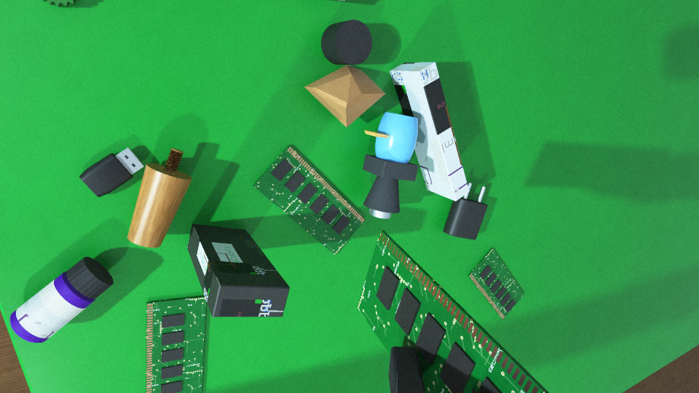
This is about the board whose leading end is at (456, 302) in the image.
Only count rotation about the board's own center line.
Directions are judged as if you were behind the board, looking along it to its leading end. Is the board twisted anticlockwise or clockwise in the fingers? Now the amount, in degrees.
Clockwise, 27.1°
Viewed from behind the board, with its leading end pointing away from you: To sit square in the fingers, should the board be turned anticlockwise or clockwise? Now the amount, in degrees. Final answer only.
Anticlockwise, 27.1°
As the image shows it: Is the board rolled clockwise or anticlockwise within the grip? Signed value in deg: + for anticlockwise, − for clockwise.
+27.1
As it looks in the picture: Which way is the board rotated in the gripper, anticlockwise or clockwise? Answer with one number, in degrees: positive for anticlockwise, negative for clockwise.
+27.1
